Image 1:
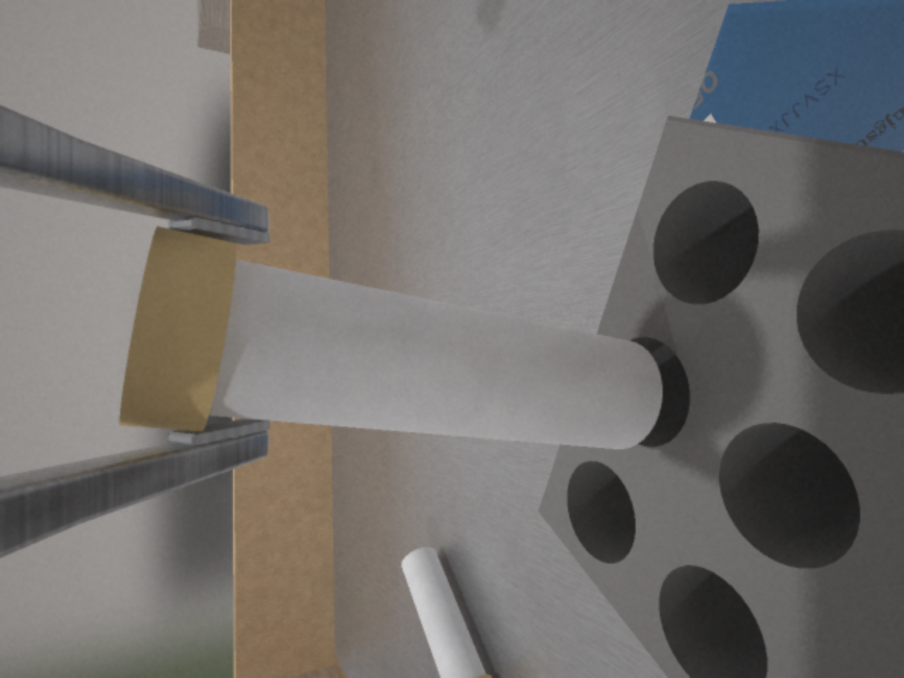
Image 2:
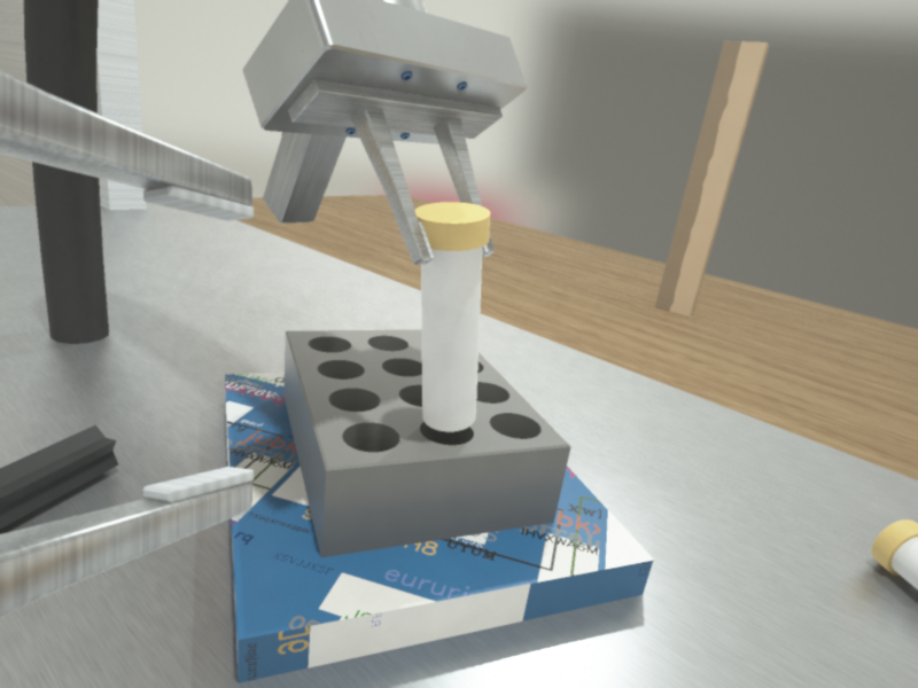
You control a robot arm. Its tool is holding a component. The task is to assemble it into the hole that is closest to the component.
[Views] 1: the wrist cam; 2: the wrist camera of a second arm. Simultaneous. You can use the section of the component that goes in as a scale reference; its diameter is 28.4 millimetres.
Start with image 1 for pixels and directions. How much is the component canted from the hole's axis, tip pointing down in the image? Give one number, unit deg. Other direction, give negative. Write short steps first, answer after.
Tip at [621, 394]
50 mm back along its center line: [455, 370]
If it were straight, that would be at [453, 406]
The difference has a component of 35.9 px up in the image
At about 4.54 px/mm, that's 35.9 / 4.54 = 7.9 mm
Its rear end leans asin(7.9 / 50) = 9° that way, so its tip points down in the image
Final answer: 9
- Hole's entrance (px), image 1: [644, 391]
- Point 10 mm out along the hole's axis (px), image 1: [616, 393]
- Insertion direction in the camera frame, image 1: [0.88, 0.00, 0.47]
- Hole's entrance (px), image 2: [446, 430]
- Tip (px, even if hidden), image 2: [449, 417]
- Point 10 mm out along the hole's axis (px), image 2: [449, 414]
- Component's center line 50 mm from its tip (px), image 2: [450, 334]
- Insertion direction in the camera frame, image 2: [-0.13, 0.92, 0.36]
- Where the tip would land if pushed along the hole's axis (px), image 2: [447, 430]
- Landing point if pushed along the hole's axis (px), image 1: [644, 392]

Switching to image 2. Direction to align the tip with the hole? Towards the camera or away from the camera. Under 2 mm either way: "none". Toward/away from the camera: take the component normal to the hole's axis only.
none
